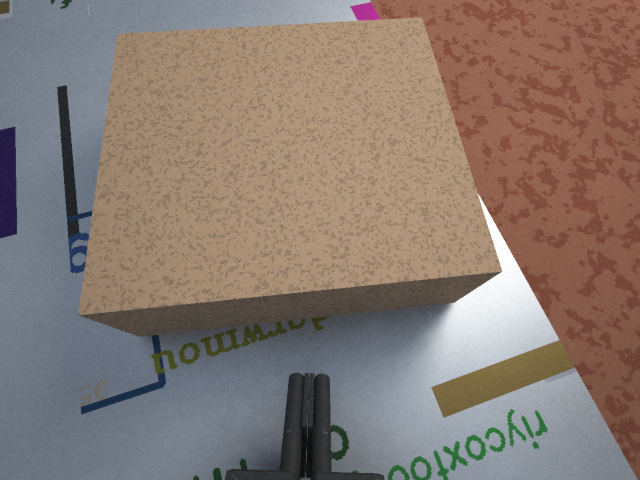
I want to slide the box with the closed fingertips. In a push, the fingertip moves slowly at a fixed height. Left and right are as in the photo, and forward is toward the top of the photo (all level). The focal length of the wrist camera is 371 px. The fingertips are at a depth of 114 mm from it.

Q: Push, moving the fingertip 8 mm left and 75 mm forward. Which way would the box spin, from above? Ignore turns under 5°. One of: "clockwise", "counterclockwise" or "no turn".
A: no turn

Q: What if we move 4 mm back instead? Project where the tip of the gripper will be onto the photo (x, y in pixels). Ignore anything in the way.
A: [308, 412]

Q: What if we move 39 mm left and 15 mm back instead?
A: [175, 452]
